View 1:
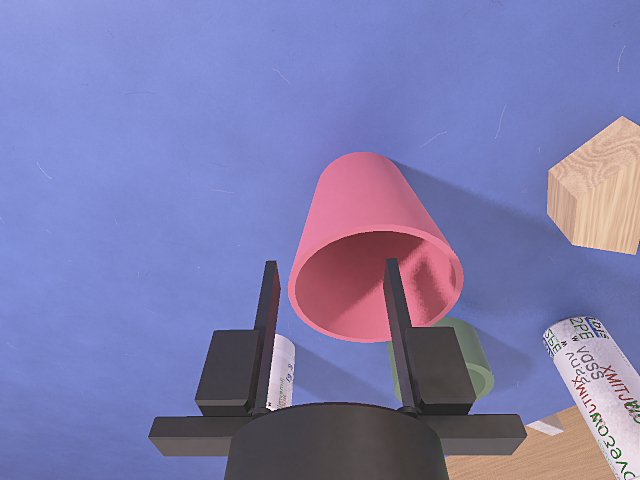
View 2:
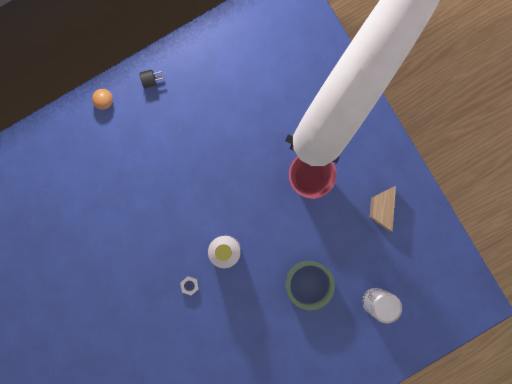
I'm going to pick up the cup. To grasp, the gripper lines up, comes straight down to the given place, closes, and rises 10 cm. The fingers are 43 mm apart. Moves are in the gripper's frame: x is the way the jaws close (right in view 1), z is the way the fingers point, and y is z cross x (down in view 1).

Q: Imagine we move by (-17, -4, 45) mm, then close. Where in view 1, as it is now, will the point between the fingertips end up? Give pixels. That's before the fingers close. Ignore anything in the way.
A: (295, 203)

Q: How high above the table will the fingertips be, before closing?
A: 67 mm

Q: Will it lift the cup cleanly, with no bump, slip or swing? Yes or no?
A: No

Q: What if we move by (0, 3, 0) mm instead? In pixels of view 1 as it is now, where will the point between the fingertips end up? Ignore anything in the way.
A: (331, 278)

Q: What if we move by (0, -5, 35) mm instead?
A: (329, 211)
